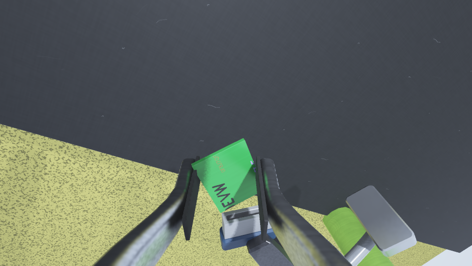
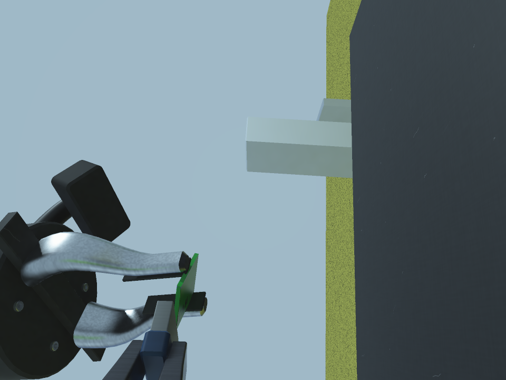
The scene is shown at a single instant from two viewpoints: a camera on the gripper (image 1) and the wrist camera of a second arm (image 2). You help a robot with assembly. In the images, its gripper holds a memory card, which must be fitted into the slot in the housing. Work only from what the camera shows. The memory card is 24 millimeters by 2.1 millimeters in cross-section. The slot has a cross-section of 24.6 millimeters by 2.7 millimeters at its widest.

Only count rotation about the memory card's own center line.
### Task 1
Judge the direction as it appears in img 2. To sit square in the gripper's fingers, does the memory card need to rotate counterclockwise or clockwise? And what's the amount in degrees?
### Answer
19° counterclockwise

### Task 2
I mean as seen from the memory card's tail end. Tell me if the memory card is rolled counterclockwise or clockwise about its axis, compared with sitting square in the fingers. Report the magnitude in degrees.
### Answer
19° counterclockwise

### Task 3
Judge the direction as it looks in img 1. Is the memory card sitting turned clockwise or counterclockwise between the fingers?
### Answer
Counterclockwise

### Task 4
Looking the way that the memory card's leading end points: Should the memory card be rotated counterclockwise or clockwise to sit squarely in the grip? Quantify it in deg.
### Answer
19° clockwise
